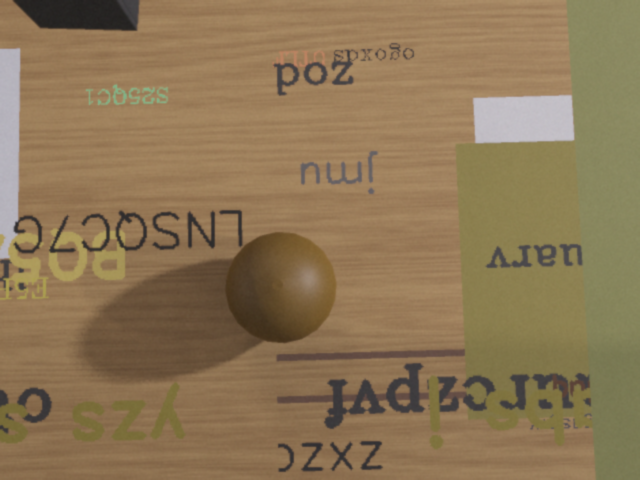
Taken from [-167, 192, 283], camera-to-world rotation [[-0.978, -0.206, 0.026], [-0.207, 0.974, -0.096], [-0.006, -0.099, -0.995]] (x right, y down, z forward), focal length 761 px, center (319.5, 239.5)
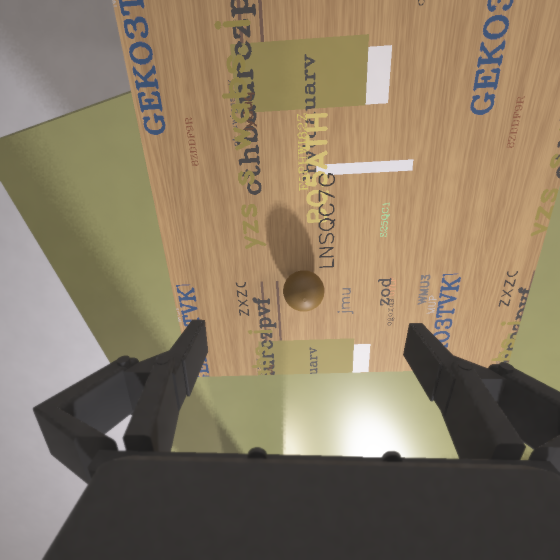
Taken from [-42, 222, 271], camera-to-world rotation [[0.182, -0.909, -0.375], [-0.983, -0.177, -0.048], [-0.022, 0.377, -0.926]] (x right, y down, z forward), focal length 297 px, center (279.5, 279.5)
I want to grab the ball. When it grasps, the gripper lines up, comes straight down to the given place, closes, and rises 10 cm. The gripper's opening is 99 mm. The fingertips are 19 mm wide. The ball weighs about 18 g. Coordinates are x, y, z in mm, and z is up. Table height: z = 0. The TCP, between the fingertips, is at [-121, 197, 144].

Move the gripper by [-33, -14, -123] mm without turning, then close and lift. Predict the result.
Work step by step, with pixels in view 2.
Open fingertips: [251, 295] and [358, 296]
Their height above the table: 21 mm
Way in: clear.
The fingers overlap it by 17 mm from their tips.
Width at the pads: 37 mm
Once gripped, the pads press on it about 10° from head-on.
Weight: about 18 g
Center of mass: [303, 290], 4 mm horizontally from the middle of where it's gripped
The pads can hold that.
Answer: It's held firmly, and lifts cleanly.
